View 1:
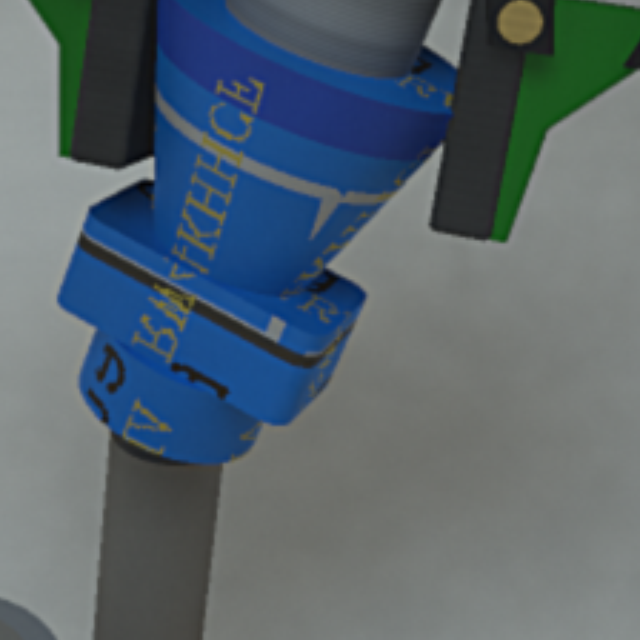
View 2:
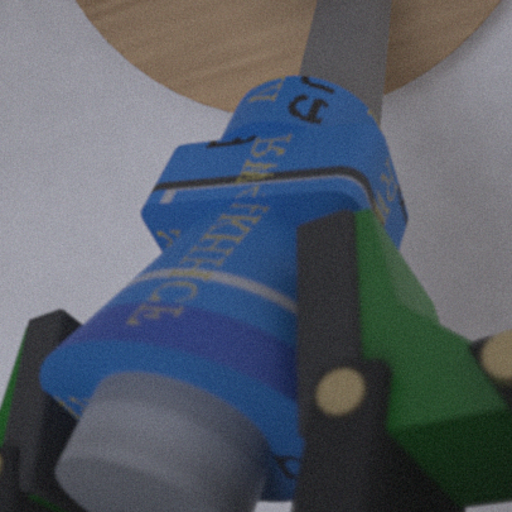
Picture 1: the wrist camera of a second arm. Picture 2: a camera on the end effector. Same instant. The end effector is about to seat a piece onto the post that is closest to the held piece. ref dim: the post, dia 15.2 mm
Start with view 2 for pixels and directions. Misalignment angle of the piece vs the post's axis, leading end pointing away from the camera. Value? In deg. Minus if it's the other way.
-12

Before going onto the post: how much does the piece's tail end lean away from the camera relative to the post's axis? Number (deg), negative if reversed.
12

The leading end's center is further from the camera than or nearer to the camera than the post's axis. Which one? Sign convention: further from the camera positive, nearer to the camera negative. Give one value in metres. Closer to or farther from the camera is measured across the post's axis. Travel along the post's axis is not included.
-0.0039

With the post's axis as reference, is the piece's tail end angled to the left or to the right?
left
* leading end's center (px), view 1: (166, 407)
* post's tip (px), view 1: (168, 432)
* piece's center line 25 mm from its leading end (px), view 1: (235, 238)
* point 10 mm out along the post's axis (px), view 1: (174, 366)
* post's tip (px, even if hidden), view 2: (330, 142)
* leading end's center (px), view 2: (306, 140)
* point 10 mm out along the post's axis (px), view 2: (324, 176)
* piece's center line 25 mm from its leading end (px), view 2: (254, 261)
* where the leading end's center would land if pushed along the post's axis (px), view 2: (311, 117)
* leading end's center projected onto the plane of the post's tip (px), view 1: (162, 454)

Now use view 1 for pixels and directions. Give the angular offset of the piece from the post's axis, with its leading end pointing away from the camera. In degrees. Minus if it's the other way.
-2

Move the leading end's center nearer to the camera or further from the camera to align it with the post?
further
